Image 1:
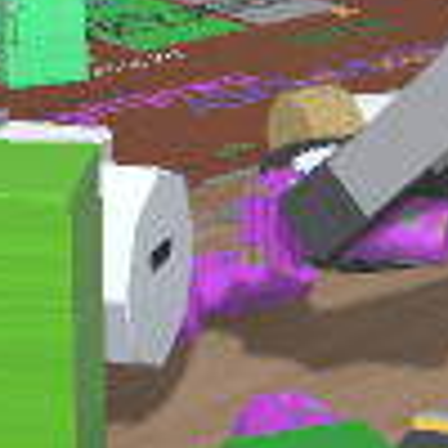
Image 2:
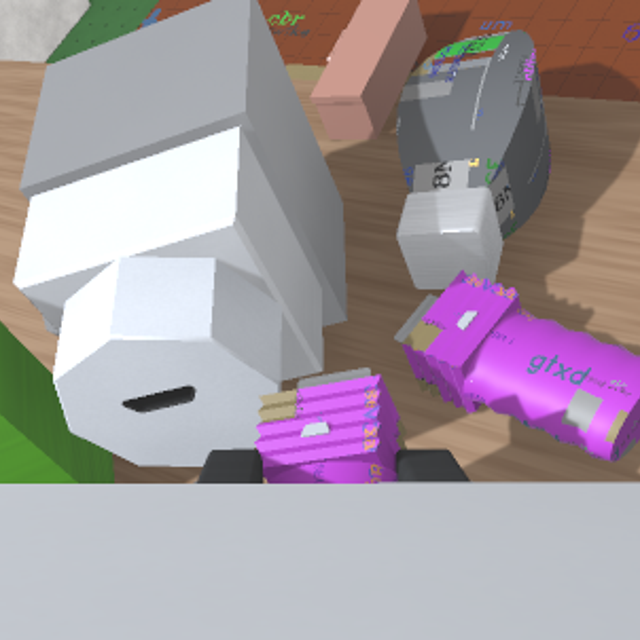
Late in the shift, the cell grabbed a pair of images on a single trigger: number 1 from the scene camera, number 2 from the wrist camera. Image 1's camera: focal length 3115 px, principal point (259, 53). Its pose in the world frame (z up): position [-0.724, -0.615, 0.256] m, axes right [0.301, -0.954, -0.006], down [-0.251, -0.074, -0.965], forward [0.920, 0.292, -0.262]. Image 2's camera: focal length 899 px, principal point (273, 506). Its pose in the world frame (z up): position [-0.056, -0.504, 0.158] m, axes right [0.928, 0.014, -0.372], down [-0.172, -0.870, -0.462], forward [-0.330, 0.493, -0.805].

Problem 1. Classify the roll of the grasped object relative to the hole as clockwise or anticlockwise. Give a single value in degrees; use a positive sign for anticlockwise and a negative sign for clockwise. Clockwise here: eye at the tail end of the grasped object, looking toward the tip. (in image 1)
-0.5
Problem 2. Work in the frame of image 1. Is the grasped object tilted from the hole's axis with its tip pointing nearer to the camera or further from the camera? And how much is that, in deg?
3.3° further
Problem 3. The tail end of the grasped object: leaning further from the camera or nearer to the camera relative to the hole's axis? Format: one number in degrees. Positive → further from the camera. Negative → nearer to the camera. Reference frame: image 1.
-3.3
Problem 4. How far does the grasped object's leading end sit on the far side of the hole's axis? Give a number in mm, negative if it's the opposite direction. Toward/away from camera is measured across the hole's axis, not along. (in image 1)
32.5
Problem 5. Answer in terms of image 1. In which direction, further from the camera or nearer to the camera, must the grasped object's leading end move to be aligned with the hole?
nearer
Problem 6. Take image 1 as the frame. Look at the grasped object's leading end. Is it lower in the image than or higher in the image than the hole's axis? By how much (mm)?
10.5 mm higher
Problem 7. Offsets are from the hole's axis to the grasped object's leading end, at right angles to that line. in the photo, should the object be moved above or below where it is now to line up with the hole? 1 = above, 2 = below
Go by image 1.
2
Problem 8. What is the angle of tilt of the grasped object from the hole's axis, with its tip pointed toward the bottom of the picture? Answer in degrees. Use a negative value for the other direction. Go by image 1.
-0.2
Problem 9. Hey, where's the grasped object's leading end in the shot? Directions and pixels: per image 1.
(225, 212)
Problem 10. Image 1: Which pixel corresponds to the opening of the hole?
(161, 254)
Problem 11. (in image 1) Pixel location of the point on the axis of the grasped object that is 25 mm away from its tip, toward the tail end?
(331, 222)
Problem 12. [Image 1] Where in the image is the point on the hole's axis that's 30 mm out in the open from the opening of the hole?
(295, 268)
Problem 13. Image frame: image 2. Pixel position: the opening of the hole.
(161, 400)
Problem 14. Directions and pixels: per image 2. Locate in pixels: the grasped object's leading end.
(336, 377)
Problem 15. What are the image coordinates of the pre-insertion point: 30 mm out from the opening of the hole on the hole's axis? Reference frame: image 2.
(148, 541)
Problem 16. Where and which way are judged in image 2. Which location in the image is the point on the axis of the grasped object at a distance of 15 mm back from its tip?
(332, 449)
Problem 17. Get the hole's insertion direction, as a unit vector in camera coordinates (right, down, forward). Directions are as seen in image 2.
[0.01, -0.87, 0.49]
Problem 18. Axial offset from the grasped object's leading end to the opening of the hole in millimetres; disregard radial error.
3.4 mm
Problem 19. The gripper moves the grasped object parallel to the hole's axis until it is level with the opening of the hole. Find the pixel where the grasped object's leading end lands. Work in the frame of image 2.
(335, 362)
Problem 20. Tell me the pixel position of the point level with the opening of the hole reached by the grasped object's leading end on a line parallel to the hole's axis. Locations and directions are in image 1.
(211, 211)
